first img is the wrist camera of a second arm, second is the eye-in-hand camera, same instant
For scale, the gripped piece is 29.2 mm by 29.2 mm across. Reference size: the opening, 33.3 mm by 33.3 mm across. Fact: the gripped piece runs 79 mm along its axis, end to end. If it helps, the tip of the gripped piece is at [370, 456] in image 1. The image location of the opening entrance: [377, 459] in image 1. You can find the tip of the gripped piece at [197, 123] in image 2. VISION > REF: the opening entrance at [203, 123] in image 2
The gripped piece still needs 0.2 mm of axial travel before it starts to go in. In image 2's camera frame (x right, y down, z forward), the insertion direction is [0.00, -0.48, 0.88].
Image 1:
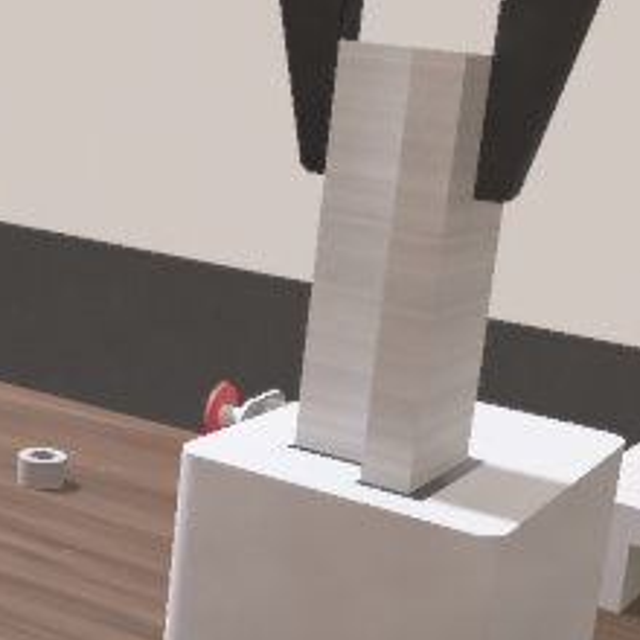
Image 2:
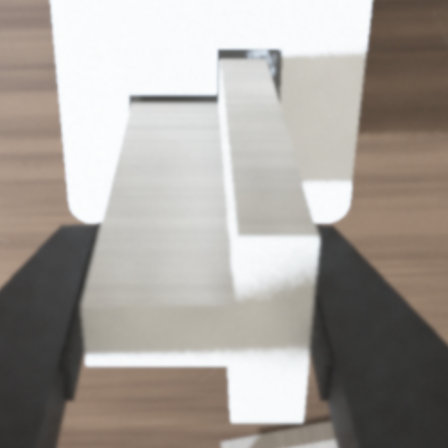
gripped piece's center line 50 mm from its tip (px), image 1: [402, 203]
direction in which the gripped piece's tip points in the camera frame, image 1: [-0.11, 0.97, 0.20]
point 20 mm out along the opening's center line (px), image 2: [204, 158]
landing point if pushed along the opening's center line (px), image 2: [197, 123]
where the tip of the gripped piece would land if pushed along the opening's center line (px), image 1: [370, 457]

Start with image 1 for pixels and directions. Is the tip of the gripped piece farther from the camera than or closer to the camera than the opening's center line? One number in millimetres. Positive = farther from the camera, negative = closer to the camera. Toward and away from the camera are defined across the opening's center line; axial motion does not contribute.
0.5

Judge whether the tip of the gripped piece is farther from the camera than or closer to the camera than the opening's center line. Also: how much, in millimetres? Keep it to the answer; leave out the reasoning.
farther, 0.5 mm

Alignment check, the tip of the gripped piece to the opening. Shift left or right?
right

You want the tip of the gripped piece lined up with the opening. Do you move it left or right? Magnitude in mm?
right, 1.4 mm
